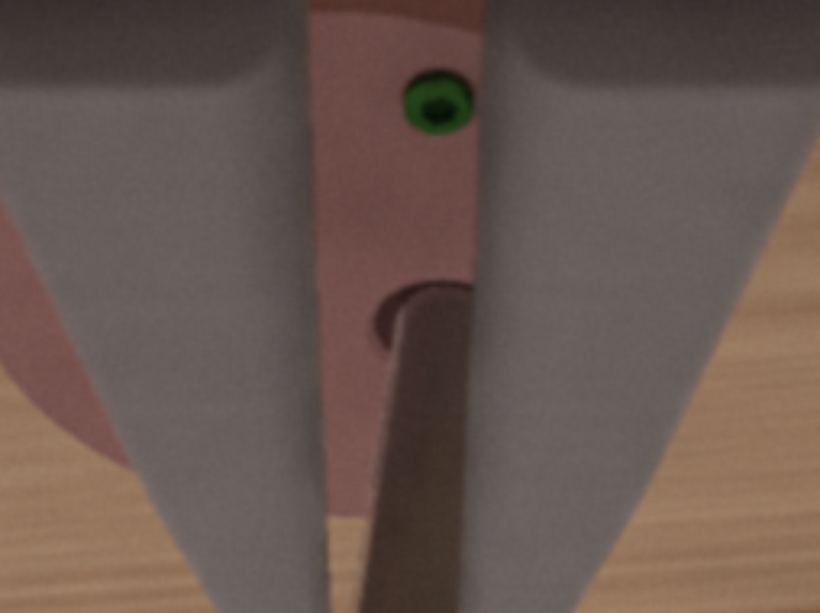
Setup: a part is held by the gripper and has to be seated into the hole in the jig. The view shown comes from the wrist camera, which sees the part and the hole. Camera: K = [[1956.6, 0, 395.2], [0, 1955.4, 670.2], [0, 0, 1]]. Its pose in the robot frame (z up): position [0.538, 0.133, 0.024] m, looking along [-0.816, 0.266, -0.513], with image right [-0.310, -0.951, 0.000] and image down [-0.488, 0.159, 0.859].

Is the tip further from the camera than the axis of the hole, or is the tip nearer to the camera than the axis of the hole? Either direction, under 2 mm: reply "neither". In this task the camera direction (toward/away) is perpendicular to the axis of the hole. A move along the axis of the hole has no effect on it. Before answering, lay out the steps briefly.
Tip at [449, 321], hole at [439, 330]
Gap along the axis ≈ 11.6 mm
Pushed straight in, it lands at [447, 229]
Its miss has a component of 100.6 px nearer to the camera
Scale that way ≈ 6.81 px/mm
Offset = 100.6 / 6.81 = 14.8 mm
So: nearer

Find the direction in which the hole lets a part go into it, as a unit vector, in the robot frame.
[0.00, 0.00, -1.00]

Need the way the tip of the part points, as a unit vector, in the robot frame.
[-0.13, -0.08, -0.99]

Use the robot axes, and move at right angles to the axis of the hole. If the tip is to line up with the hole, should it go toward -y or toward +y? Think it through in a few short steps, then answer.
Move to the right ≈ -1.0 mm, along [-0.28, -0.96, 0.00]
Move further from the camera ≈ 14.8 mm, along [-0.96, 0.28, 0.00]
y: -1.0 × -0.96 + 14.8 × 0.28 = 5.1 mm
So: +y

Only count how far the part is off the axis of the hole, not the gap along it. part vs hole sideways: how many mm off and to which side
1.0 mm, right

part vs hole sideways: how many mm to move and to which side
1.0 mm, left

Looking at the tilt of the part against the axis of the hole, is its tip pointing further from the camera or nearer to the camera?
further

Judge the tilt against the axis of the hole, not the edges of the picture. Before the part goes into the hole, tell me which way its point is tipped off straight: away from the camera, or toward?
Away
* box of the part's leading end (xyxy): [403, 286, 495, 355]
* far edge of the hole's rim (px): [440, 372]
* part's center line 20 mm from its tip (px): [427, 478]
